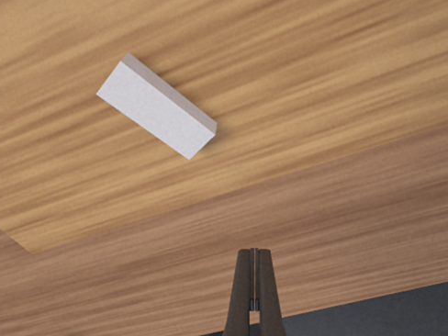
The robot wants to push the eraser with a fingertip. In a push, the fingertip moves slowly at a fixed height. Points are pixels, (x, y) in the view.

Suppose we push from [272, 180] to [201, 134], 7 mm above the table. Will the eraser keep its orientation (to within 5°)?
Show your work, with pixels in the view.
In the view, it goes mostly left.
The center of mass is at [160, 109].
The push's line passes through the center of mass.
Pushing left, through the center of mass, slides it with almost no turn.
Answer: Yes
